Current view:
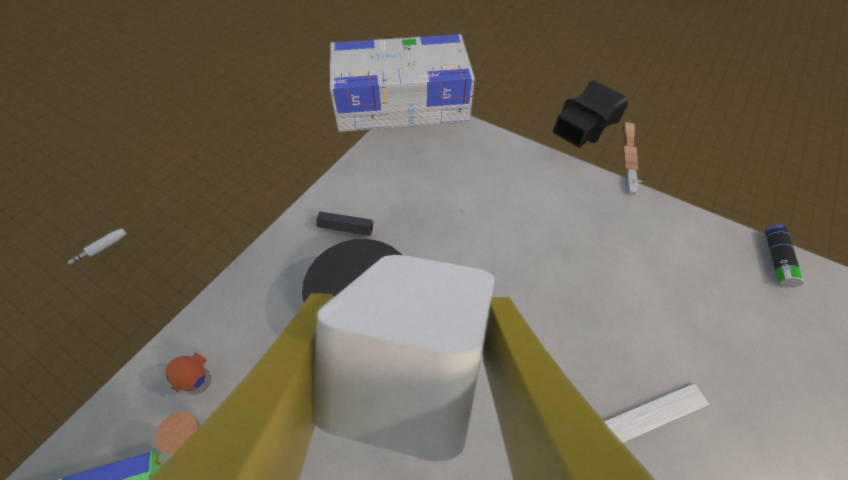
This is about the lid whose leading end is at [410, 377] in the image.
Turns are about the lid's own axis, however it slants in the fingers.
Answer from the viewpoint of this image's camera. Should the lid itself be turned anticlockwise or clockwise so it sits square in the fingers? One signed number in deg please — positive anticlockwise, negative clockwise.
+14
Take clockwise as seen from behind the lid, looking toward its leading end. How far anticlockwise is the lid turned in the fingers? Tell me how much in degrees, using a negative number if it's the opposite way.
-14
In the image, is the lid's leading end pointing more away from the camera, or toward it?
Away
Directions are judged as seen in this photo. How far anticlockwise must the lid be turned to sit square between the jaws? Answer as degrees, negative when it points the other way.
+14
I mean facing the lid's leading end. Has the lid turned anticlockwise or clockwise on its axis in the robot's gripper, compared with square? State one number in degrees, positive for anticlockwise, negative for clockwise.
+14
